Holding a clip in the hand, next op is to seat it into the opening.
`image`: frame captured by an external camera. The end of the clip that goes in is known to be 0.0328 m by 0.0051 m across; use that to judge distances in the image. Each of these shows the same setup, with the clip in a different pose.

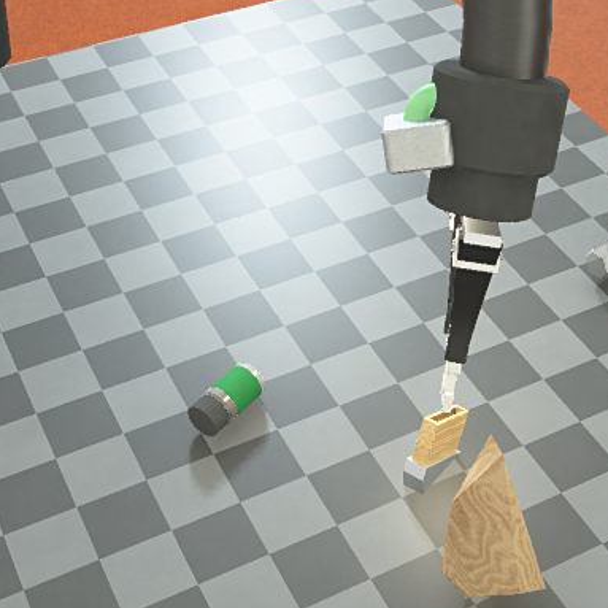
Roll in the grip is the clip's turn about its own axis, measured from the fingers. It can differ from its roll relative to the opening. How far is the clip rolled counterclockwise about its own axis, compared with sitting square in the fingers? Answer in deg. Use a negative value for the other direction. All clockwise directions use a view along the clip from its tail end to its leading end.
0
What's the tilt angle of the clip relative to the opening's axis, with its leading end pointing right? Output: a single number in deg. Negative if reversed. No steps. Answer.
7
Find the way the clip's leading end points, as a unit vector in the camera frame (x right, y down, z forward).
[-0.16, 0.93, 0.33]

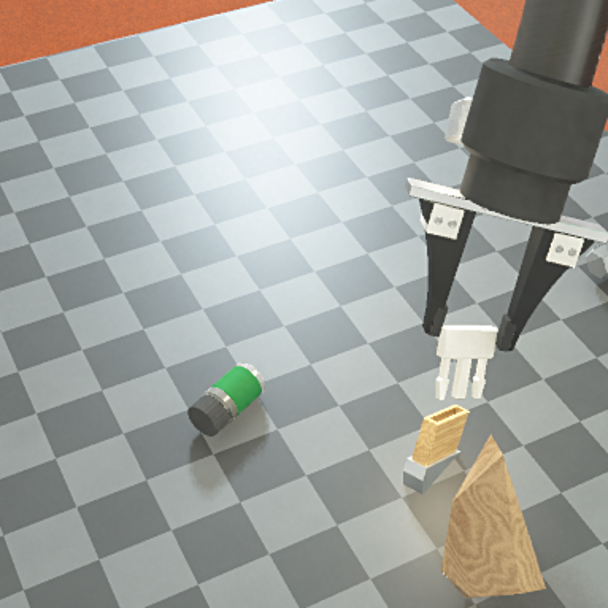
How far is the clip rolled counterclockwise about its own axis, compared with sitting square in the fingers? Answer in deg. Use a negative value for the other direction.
22
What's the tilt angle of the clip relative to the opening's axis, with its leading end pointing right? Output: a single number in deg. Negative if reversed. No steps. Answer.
8
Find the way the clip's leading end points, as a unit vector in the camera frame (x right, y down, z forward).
[-0.16, 0.97, 0.21]

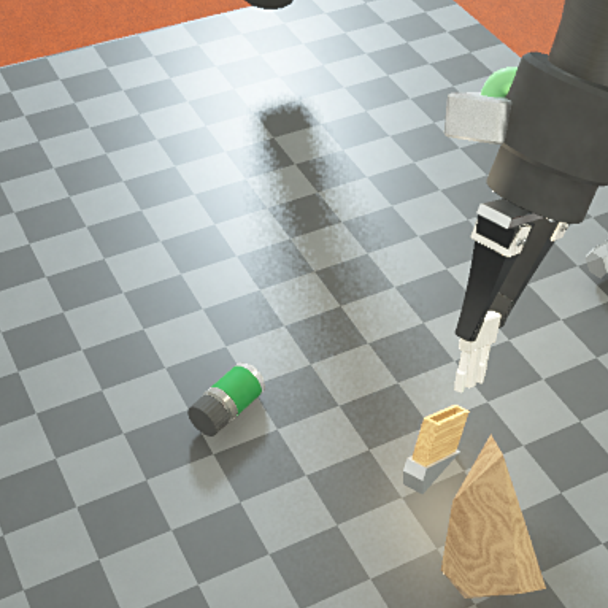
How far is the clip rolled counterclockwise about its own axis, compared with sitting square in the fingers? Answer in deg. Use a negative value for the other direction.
-3
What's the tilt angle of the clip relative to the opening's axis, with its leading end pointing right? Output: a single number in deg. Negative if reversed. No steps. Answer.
6
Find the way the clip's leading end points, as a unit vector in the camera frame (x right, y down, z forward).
[-0.19, 0.94, 0.27]
